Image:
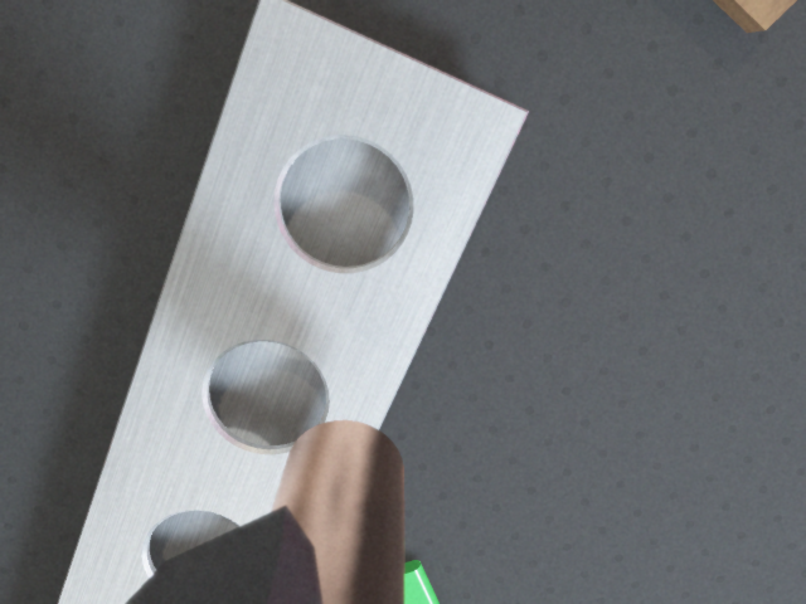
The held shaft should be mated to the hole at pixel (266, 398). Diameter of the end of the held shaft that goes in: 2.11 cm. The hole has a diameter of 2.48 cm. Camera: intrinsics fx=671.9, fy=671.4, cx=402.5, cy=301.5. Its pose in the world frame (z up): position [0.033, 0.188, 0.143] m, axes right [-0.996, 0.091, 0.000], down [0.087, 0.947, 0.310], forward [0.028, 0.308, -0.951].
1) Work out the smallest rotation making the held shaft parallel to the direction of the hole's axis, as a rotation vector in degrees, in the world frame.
[0, 0, 0]
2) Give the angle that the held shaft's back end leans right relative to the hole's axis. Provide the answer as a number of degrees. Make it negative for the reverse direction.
0
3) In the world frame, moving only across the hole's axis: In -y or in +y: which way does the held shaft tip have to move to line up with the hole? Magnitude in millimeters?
-y, 5.2 mm
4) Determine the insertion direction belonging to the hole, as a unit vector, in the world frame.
[0.00, 0.00, -1.00]
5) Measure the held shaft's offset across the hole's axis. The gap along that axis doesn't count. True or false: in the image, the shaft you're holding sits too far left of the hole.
False
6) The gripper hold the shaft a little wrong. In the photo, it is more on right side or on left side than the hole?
Right side
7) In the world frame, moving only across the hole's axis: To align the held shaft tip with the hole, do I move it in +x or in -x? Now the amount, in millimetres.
+x, 17.7 mm
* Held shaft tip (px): [344, 473]
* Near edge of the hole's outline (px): [280, 345]
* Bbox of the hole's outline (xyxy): [206, 343, 325, 451]
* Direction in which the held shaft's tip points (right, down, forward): [0.00, -0.31, 0.95]
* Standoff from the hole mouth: 22.2 mm
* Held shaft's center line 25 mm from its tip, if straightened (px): [330, 570]
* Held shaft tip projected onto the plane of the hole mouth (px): [353, 414]
